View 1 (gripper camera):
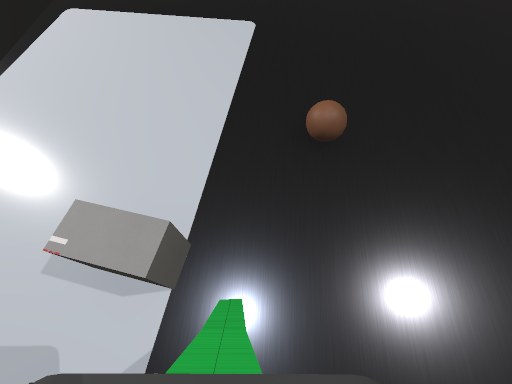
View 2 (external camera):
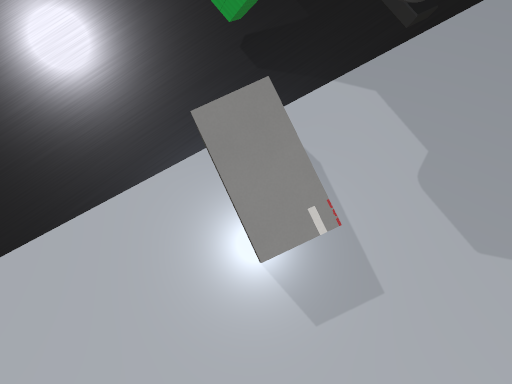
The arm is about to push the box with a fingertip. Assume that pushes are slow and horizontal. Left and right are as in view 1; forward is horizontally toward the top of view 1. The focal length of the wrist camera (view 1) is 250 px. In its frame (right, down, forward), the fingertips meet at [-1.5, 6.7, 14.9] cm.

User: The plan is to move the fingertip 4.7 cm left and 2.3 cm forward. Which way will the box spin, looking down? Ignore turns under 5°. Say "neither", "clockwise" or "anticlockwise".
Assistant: neither
